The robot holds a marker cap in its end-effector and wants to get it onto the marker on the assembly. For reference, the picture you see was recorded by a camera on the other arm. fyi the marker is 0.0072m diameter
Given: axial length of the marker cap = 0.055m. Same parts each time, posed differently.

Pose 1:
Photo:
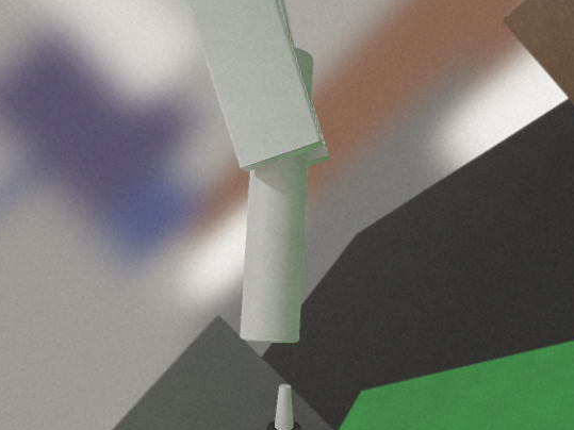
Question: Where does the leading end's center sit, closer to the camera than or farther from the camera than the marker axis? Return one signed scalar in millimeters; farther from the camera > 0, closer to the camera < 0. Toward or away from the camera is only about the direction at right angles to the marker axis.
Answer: 0.6
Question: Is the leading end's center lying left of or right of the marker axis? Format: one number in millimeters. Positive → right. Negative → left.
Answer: -3.1
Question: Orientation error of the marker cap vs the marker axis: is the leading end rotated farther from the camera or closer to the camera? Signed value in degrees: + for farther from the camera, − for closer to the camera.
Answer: -9
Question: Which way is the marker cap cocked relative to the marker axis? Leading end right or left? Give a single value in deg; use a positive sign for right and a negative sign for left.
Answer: -2
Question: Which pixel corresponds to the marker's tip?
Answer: (284, 386)

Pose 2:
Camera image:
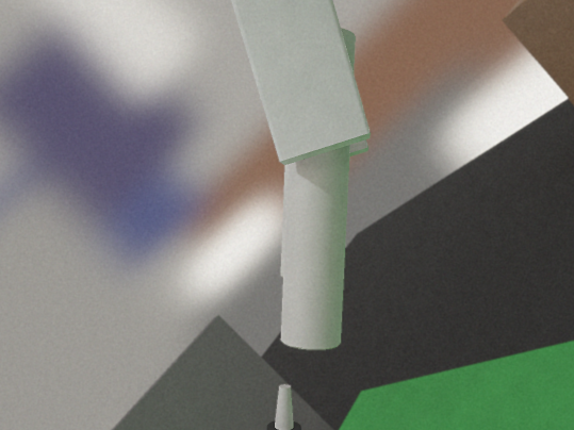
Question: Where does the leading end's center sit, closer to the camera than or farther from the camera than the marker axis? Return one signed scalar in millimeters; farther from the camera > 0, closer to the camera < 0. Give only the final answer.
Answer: -0.6
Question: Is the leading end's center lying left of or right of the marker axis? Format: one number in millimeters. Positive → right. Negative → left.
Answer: 4.6
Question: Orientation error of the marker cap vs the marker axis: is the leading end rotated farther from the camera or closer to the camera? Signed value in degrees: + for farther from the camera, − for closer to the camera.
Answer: 1
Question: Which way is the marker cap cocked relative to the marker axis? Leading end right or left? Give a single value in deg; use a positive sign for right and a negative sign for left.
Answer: -1
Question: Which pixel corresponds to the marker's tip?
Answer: (284, 386)

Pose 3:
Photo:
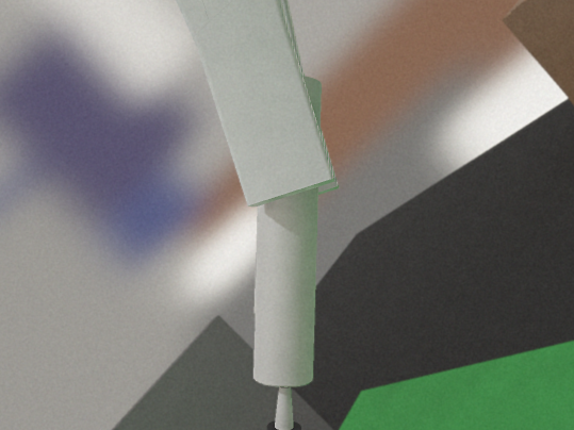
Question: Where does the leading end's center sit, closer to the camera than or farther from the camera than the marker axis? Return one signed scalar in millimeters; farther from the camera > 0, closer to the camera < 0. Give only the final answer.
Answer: -0.6
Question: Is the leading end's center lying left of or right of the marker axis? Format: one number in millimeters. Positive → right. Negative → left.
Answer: -0.4
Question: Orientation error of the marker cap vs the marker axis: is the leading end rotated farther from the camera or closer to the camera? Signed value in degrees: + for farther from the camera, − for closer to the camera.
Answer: -3
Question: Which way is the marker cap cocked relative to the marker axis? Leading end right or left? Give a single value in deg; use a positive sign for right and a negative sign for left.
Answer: 0
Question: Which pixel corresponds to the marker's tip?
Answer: (284, 386)

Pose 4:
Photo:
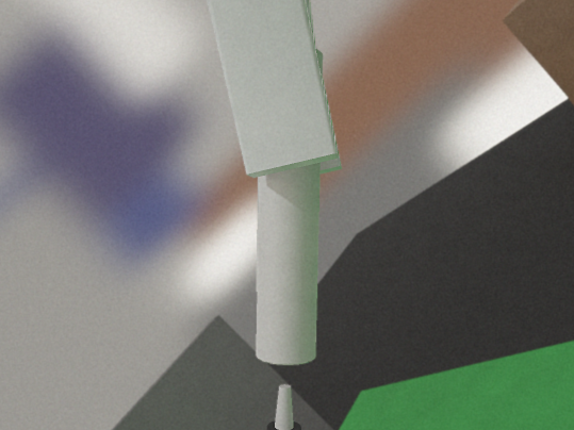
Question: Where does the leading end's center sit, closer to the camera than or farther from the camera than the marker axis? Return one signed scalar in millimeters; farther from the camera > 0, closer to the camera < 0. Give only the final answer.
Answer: -0.7
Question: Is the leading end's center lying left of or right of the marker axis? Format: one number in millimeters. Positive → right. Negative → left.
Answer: 0.0
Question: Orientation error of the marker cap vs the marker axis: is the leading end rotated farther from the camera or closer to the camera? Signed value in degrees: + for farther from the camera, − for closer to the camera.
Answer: 0
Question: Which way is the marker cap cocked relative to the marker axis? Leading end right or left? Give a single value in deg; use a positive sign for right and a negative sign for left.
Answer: 0
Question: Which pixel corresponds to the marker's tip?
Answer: (284, 386)

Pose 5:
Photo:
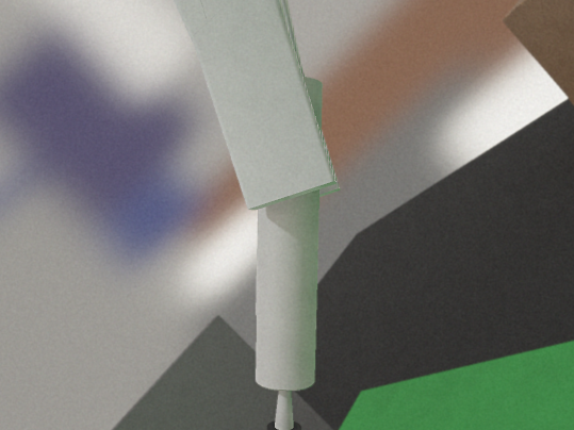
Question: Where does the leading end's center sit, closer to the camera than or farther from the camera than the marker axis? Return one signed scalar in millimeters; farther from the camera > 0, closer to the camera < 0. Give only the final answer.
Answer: 0.0
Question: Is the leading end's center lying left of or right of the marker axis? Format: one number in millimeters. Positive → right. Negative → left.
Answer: 0.0
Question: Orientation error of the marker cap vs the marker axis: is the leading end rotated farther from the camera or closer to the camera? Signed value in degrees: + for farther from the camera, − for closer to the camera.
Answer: 0
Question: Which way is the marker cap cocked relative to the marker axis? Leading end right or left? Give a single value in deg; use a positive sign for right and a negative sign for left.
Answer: 0
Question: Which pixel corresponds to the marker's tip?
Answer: (284, 386)

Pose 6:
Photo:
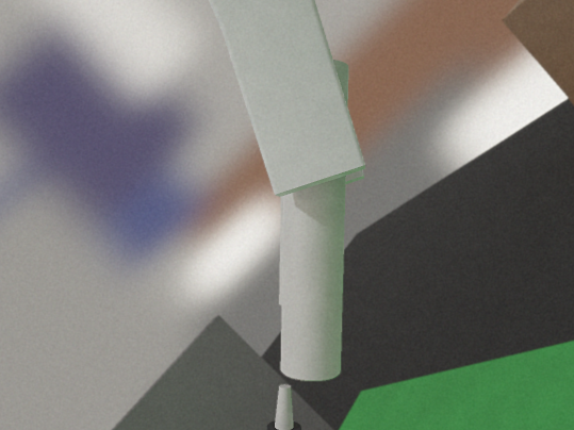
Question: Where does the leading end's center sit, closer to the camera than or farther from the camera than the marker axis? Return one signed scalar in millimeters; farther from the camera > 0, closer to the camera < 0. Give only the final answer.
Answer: -0.8
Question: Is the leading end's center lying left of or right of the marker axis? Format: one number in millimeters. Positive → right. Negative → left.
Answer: 4.7
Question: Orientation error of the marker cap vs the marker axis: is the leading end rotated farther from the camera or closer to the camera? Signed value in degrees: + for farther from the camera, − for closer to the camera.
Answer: 2
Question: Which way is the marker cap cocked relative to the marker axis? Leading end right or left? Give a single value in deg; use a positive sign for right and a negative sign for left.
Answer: 0
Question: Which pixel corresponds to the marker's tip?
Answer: (284, 386)

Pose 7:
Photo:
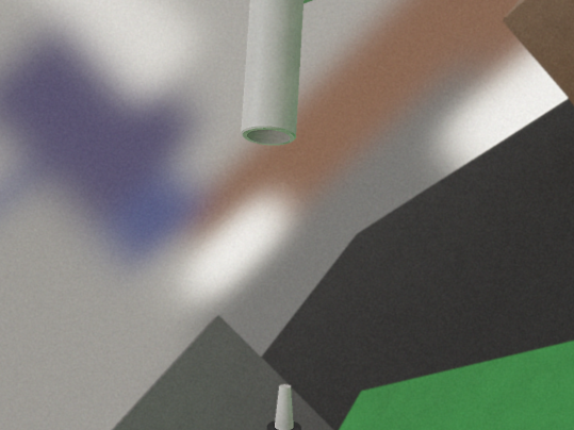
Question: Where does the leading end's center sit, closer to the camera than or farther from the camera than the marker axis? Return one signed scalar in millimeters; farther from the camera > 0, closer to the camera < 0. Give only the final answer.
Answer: 9.2
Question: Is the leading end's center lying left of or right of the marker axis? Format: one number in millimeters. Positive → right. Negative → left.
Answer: -4.3
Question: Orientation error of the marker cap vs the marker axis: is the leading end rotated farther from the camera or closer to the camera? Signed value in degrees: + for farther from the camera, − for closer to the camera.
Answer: -9
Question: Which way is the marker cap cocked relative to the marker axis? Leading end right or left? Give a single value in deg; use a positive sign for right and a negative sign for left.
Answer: -2
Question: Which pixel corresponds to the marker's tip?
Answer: (284, 386)

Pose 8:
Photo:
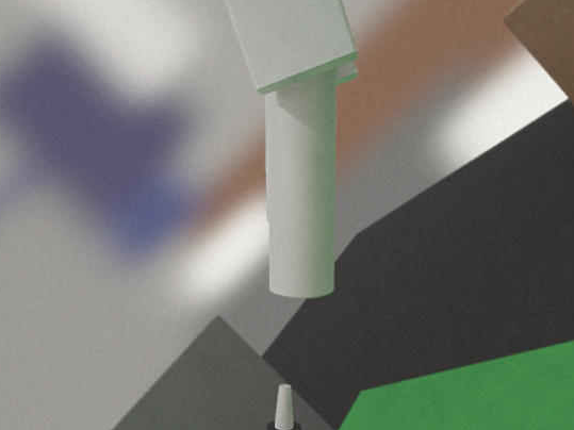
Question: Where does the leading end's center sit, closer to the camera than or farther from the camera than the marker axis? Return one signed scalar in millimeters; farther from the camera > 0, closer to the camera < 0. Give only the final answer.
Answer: -6.7
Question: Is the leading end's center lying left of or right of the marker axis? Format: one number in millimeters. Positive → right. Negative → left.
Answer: 2.6
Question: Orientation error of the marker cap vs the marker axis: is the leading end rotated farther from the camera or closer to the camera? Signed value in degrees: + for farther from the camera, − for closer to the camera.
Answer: 7
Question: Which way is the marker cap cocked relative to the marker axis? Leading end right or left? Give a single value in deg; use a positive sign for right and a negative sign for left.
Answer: 1
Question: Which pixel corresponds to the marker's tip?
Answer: (284, 386)
